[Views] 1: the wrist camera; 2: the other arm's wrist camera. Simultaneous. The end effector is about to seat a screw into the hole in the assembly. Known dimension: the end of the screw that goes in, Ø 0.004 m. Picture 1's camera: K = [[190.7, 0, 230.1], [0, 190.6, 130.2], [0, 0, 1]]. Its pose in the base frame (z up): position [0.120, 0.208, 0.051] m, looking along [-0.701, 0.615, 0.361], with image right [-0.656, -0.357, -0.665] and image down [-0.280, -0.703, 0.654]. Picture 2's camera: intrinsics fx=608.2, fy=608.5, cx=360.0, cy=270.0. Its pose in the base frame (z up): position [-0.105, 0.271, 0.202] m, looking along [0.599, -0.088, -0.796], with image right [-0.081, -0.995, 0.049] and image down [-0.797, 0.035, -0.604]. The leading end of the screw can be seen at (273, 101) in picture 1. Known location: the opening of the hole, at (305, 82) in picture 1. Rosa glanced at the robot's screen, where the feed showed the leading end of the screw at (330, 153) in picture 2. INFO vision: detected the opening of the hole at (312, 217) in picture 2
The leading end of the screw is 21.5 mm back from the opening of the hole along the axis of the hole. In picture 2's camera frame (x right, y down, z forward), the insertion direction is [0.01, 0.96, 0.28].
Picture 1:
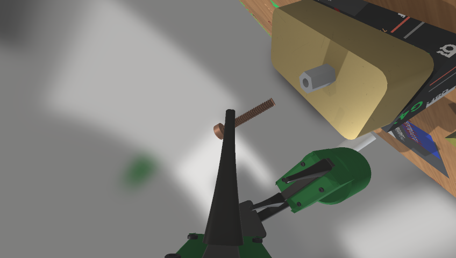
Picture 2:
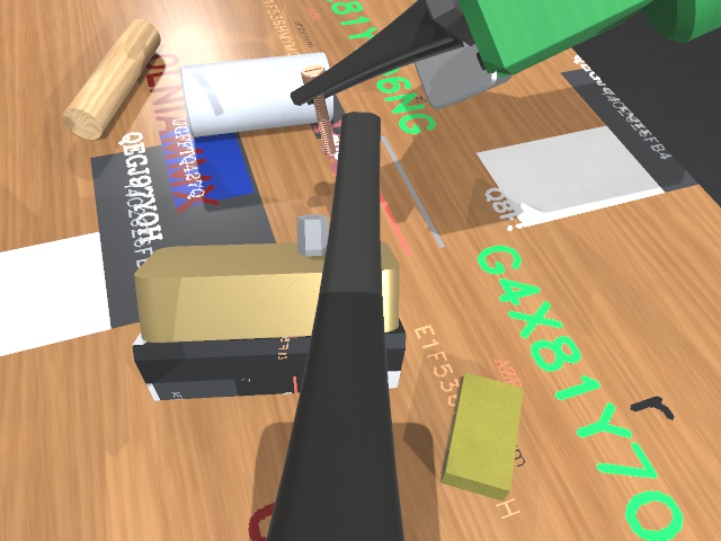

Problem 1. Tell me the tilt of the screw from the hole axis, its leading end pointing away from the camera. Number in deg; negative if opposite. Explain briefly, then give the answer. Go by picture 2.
If it were straight, the screw would be seen about 85° from end-on
It's seen about 58° from end-on
Its back end leans 85 - 58 = 27° towards the camera, so its leading end points away from the camera
Final answer: 27
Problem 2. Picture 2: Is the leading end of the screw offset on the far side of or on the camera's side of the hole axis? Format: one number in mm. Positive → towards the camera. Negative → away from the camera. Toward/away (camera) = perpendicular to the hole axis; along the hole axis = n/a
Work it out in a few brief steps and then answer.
Picture 2: leading end at (330, 153), hole at (312, 217)
Picture 1: leading end at (273, 101), hole at (305, 82)
Let g be the gap along the axis, d the offset away from picture 2's camera, and s the offset to the right in picture 2
s ≈ 7.0 mm
In picture 2 it looks 21.8 mm out along the axis: 0.98 g + 0.19 d = 21.8
In picture 1 it looks 2.7 mm across the axis (down is positive): -0.67 d + 0.74 s = 2.7
Solving: g = 21.5 mm, d = 3.7 mm
Final answer: -3.7
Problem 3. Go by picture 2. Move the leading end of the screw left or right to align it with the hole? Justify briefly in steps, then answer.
Leading end at (330, 153), hole at (312, 217)
Gap along the axis ≈ 21.5 mm
Pushed straight in, it lands at (332, 214)
Its miss has a component of 19.9 px right
Scale that way ≈ 2.86 px/mm
Offset = 19.9 / 2.86 = 7.0 mm
Final answer: left
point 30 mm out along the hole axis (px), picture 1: (249, 103)
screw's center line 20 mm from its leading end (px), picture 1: (235, 123)
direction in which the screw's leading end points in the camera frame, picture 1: [0.82, -0.46, -0.34]
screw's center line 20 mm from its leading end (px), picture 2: (319, 100)
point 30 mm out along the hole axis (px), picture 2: (309, 128)
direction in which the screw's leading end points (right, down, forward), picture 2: [0.15, 0.71, 0.69]
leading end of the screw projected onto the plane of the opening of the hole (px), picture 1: (316, 85)
